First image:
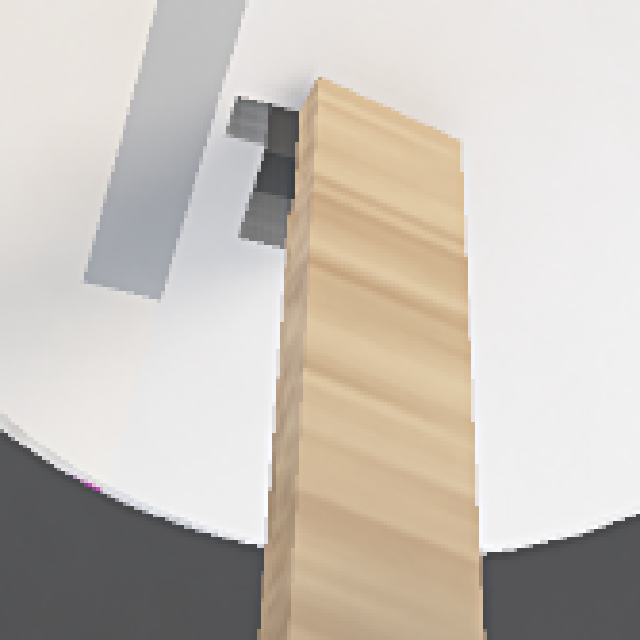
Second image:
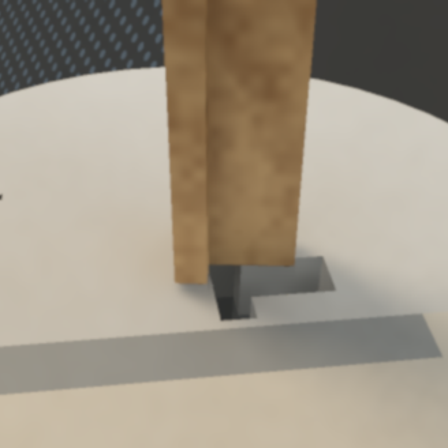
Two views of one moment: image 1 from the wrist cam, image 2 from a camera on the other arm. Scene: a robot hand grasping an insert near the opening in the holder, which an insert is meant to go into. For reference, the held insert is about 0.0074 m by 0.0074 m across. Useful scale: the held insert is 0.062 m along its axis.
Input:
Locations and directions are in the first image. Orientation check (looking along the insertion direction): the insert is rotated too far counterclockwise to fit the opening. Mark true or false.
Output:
False
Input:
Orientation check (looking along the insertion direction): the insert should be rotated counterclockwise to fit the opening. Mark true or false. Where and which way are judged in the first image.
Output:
True
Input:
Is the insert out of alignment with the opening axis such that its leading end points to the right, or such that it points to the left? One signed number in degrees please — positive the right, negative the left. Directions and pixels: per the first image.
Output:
-0.3
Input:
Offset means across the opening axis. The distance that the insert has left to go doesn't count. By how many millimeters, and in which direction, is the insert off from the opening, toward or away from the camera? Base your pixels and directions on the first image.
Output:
1 mm toward the camera
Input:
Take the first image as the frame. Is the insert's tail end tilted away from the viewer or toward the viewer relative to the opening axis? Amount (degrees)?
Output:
Toward, 1.6°
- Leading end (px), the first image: (354, 166)
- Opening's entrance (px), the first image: (294, 182)
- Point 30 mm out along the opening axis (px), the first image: (262, 608)
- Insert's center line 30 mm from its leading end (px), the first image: (344, 575)
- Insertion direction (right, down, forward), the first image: [0.01, -0.59, 0.81]
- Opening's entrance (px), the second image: (271, 277)
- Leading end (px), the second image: (236, 252)
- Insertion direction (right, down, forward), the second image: [-0.04, 0.69, 0.73]
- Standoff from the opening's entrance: 0 mm
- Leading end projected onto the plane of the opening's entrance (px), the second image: (236, 255)
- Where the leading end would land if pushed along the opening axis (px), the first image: (354, 163)
